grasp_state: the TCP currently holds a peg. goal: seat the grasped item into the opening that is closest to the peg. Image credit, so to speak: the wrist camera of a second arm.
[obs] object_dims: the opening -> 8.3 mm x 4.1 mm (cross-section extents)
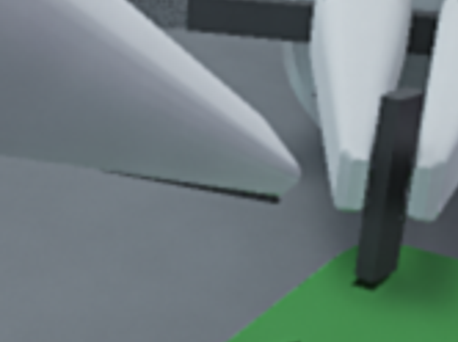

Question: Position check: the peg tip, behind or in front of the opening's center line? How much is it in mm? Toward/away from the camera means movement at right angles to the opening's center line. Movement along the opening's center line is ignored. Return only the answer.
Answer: 2 mm behind
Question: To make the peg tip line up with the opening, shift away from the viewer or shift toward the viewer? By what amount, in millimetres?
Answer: 2 mm toward
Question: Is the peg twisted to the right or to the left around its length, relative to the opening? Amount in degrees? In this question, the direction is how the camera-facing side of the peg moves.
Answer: Unclear from this view: somewhere between 26° left and 1° right. I'd look again from closer, or from another side.
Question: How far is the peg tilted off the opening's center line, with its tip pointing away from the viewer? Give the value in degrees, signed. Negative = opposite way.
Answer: -2
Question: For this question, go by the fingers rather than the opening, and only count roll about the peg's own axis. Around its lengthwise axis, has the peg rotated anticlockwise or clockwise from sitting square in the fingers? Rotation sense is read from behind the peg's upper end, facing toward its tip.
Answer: clockwise
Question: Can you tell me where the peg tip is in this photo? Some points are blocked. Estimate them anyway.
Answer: [375, 272]
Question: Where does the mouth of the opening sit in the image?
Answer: [371, 279]
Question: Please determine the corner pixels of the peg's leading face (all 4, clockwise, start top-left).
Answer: [353, 275], [379, 263], [397, 270], [372, 282]
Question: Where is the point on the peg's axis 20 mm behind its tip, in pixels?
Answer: [393, 159]
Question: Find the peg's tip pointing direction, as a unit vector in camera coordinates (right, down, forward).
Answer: [-0.04, 0.89, 0.45]
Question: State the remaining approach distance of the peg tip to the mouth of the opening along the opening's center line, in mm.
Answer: 0 mm
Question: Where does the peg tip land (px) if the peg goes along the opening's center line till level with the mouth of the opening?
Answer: [375, 275]
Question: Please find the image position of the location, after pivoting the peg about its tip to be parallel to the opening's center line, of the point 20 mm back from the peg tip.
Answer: [392, 160]
